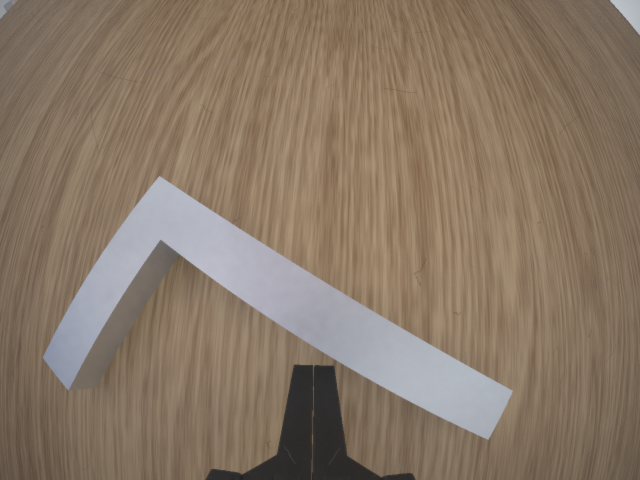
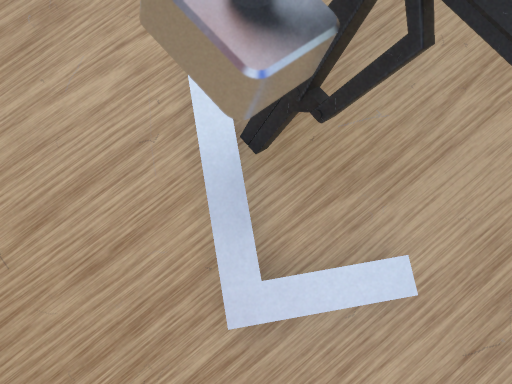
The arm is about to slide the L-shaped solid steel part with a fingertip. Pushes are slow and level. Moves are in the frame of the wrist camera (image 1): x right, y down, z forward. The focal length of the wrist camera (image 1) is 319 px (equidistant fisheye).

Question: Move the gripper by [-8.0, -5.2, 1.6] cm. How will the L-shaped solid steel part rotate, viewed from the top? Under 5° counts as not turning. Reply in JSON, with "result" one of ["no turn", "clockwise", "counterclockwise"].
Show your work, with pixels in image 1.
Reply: The push goes from [313, 376] to [128, 227].
In image 1, it goes mostly left.
The center of mass is at [237, 312].
The push's line passes through the center of mass.
Pushing left, through the center of mass, slides it with almost no turn.
Answer: {"result": "no turn"}
